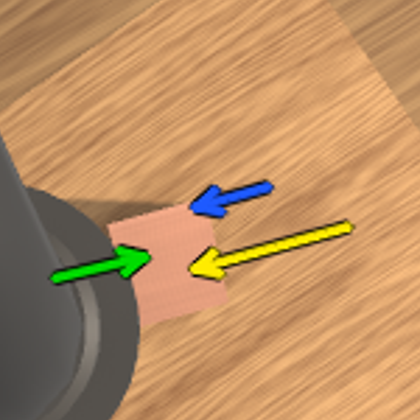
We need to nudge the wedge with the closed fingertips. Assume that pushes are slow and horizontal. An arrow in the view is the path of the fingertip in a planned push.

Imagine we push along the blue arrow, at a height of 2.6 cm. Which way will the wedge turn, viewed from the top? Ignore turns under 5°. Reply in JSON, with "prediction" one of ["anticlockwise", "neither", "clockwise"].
{"prediction": "anticlockwise"}

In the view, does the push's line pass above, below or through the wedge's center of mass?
Above it

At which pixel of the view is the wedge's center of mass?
(165, 250)
